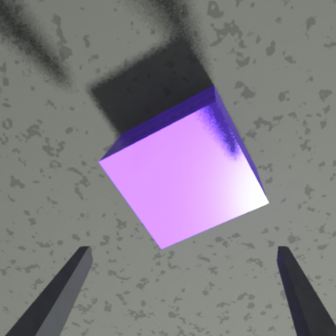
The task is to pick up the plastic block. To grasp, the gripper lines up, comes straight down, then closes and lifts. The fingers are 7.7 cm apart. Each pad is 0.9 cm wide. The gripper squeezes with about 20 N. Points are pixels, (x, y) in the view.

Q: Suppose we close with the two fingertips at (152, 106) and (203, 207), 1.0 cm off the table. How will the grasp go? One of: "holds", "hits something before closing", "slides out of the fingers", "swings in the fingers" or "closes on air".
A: holds
